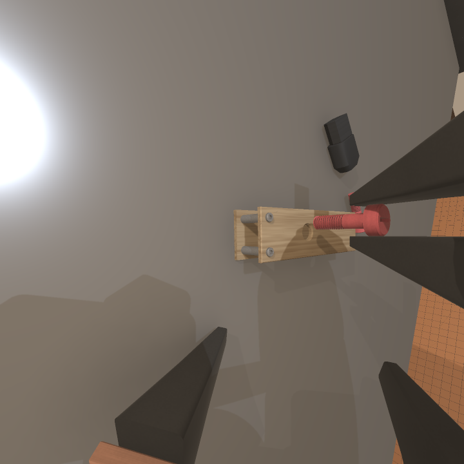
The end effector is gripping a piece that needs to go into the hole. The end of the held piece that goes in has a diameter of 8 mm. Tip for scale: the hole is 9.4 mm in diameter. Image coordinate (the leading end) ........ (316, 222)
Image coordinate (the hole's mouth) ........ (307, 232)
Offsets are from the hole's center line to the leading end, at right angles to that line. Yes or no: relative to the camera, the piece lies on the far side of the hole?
No
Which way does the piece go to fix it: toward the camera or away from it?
Away from the camera, 4.7 mm.
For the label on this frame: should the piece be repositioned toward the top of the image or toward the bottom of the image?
Bottom
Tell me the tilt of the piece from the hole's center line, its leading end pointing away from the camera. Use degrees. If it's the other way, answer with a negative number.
0.0
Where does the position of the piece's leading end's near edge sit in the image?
(312, 222)
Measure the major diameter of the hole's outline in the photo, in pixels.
15
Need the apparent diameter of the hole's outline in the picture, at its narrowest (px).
9
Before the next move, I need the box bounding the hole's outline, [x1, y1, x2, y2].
[303, 224, 312, 239]
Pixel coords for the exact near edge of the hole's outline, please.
(303, 232)
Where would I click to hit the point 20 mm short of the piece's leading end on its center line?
(351, 221)
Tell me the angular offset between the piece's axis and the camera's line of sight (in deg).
56.6
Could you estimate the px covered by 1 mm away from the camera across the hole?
1.0
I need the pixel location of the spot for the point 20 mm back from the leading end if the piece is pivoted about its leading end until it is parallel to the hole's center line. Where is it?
(351, 221)
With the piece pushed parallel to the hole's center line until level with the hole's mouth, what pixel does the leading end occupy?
(303, 223)
